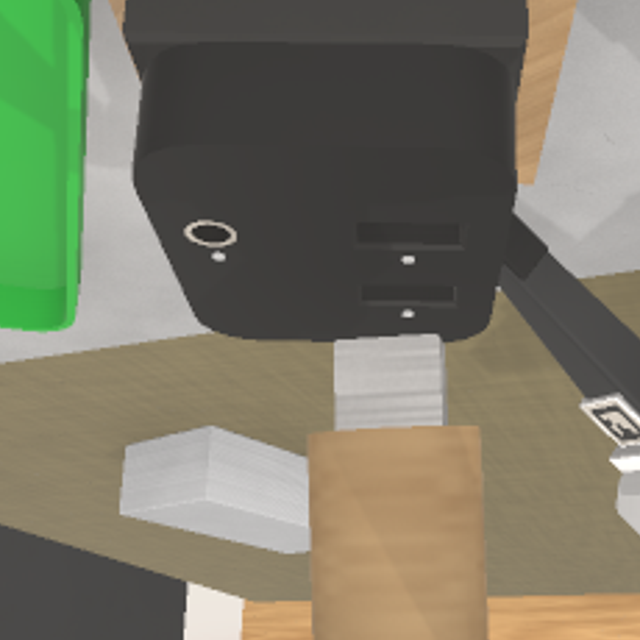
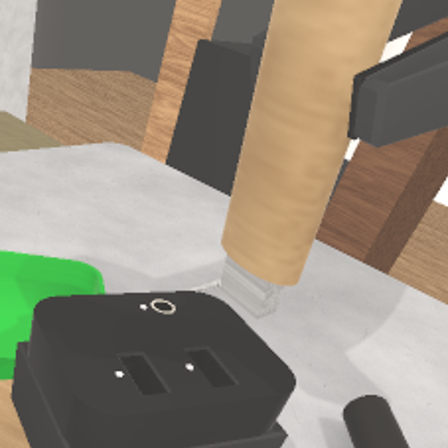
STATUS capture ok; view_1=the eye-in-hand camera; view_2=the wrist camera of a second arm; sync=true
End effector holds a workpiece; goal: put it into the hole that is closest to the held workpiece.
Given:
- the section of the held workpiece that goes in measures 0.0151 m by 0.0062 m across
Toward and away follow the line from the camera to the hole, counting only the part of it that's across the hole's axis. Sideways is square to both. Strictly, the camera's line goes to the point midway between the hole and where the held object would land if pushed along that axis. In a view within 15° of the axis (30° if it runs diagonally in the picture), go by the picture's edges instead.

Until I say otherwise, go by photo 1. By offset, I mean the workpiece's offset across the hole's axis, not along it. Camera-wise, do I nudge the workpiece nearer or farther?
farther
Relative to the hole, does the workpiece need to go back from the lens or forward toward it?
Back from the lens, 4.8 mm.
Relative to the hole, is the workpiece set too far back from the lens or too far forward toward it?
Too far forward toward the lens, 4.8 mm.
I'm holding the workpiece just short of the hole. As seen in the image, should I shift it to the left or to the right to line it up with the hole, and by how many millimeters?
To the right, 2.5 mm
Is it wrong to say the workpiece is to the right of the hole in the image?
Yes
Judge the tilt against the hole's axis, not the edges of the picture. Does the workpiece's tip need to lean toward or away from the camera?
It needs to lean away from the camera.
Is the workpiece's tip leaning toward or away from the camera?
It's leaning toward the camera.
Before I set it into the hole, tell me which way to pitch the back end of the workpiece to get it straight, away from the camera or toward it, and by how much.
Toward the camera by 12°
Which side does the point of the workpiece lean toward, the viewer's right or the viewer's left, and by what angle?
The viewer's left, 3°
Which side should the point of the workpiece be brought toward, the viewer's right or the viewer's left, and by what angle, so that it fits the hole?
The viewer's right, 3°
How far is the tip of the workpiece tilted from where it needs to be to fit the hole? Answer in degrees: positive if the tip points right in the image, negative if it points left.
-3°
